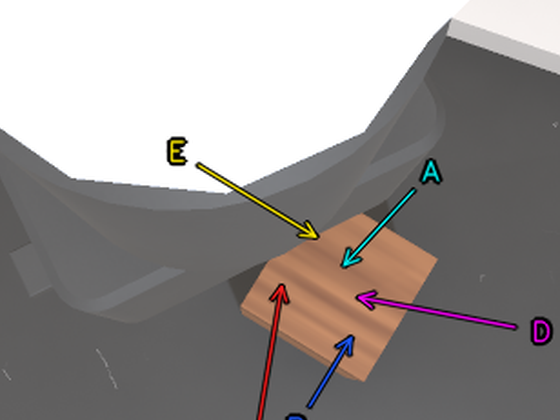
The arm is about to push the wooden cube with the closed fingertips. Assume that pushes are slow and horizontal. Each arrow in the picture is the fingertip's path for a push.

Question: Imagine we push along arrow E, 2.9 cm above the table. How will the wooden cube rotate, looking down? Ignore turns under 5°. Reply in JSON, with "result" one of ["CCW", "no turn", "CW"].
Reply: {"result": "CW"}
